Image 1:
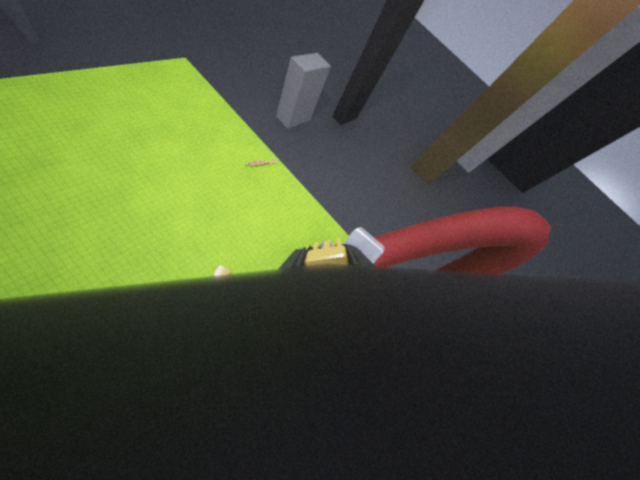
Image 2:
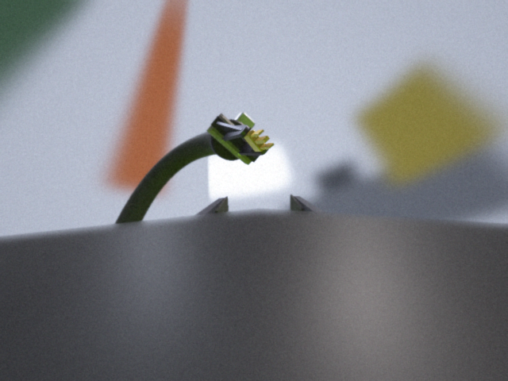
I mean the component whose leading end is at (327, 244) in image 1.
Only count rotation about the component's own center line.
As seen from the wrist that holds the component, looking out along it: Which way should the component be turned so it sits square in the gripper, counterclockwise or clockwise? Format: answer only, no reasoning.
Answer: clockwise

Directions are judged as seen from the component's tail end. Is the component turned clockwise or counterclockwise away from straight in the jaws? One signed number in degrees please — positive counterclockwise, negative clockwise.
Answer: 8

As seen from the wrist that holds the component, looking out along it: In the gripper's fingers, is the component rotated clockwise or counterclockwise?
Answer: counterclockwise

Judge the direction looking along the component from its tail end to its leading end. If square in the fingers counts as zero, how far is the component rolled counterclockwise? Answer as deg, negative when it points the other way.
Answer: 8
